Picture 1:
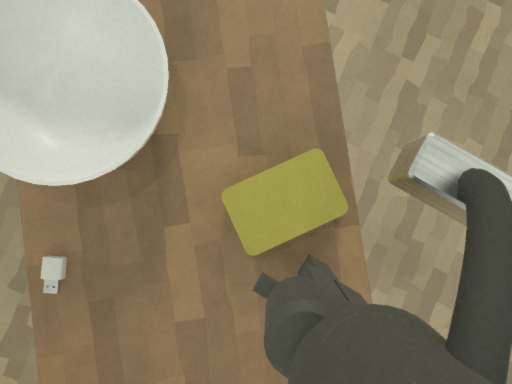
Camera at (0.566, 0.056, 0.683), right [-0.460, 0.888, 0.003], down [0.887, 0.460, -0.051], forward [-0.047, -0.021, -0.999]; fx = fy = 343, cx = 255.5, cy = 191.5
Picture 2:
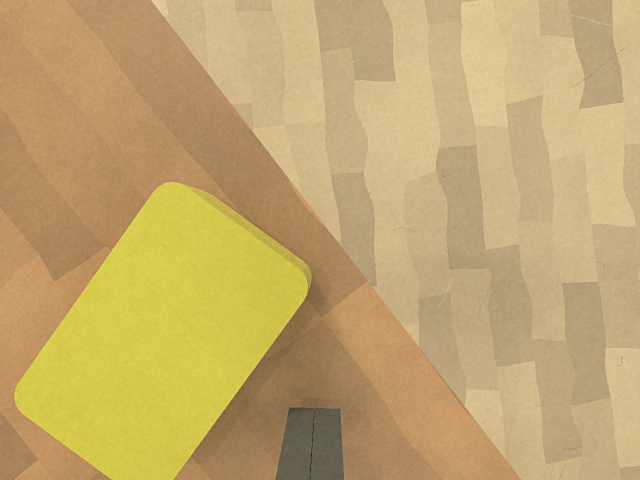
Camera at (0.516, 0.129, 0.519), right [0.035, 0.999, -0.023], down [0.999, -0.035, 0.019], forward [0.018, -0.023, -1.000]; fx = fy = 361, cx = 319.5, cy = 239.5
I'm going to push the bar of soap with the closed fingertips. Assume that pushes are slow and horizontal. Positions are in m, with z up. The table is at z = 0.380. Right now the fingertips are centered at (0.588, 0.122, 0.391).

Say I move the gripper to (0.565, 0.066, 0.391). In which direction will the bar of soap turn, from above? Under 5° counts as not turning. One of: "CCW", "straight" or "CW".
CW
